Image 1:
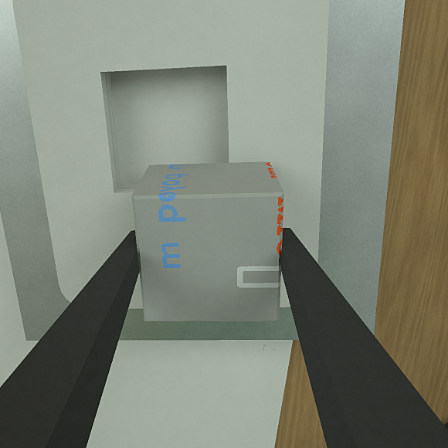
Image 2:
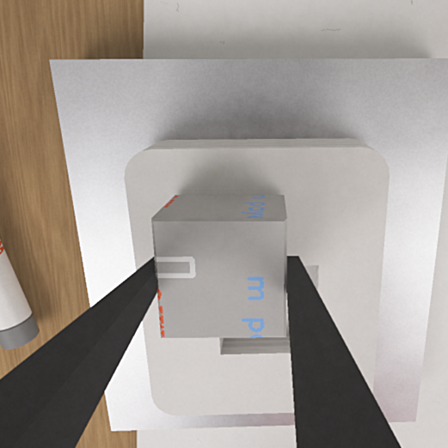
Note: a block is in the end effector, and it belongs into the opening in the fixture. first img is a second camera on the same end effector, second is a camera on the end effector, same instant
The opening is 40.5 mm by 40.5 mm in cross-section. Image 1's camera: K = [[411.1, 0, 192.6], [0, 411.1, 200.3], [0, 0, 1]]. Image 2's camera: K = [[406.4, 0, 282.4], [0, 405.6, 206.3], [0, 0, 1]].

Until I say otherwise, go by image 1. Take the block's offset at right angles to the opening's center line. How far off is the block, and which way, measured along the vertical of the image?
29 mm toward the bottom

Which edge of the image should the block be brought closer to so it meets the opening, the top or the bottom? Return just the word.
top

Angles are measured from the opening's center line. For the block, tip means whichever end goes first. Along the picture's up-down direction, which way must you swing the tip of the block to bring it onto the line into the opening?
Downward

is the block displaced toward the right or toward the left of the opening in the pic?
toward the right
